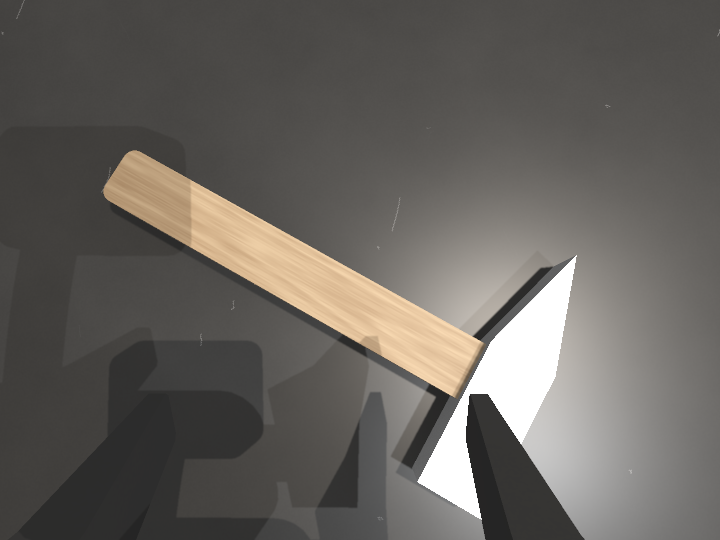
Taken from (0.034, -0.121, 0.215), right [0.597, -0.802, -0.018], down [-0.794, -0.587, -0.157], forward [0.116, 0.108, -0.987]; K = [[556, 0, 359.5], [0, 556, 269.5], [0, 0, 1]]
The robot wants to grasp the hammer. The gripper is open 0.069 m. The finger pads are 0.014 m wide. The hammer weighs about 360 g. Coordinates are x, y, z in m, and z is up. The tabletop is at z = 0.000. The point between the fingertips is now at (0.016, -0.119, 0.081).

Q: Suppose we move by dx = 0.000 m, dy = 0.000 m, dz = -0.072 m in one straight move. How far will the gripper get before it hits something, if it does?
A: About 0.055 m

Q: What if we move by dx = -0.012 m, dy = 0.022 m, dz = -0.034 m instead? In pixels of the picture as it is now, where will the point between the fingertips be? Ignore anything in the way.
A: (247, 390)

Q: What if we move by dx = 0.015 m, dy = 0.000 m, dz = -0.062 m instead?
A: (360, 361)

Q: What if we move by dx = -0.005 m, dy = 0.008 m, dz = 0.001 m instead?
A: (279, 411)

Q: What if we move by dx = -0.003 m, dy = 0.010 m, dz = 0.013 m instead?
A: (269, 404)

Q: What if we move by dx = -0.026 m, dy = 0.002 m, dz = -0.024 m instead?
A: (265, 479)

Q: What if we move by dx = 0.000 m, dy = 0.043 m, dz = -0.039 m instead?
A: (220, 316)
